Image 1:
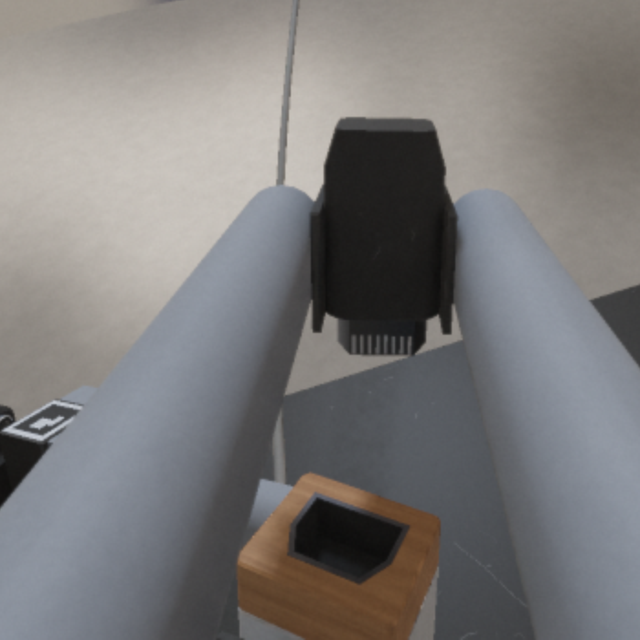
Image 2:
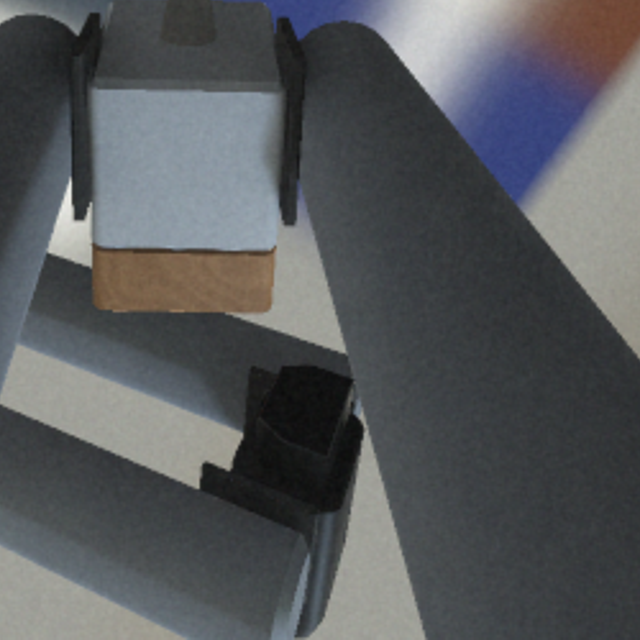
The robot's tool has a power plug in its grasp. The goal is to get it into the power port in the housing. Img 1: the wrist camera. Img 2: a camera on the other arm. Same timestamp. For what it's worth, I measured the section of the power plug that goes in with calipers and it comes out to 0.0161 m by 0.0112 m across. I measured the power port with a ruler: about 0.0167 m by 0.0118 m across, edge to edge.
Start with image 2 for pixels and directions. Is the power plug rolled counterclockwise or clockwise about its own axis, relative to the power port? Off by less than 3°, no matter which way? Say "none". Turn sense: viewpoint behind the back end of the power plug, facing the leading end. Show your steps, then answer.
Across its leading end, its midline runs from (270, 389) to (342, 416)
Matched to the power port, that would run from (268, 401) to (342, 404)
So it's rolled about 23° counterclockwise
=> counterclockwise
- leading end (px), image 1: (381, 340)
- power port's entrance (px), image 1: (343, 537)
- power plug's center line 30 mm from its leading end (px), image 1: (384, 181)
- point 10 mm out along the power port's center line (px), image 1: (343, 486)
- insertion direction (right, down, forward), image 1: [-0.03, 0.97, 0.26]
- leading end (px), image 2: (305, 402)
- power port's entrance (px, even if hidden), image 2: (183, 245)
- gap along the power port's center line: 26.5 mm
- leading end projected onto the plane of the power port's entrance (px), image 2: (319, 258)
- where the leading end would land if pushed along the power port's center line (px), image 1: (378, 462)
